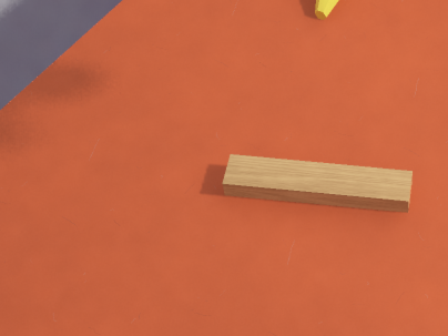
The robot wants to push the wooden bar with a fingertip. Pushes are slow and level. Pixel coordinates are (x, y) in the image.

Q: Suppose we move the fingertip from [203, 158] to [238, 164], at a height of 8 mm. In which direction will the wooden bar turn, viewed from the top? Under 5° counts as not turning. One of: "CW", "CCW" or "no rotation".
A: no rotation
